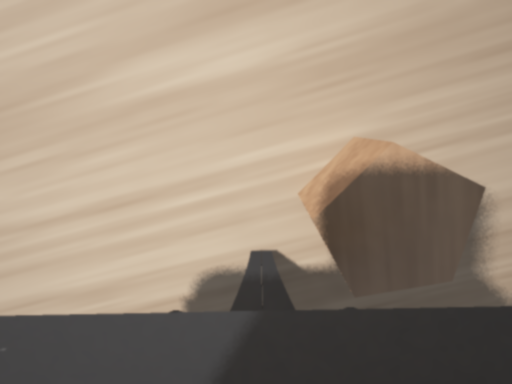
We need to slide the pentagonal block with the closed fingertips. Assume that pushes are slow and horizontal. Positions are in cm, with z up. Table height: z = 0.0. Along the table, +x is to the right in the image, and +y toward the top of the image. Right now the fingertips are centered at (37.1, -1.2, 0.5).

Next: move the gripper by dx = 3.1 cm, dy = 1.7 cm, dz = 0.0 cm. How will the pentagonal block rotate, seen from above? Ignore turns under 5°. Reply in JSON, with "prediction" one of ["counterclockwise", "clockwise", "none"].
{"prediction": "none"}
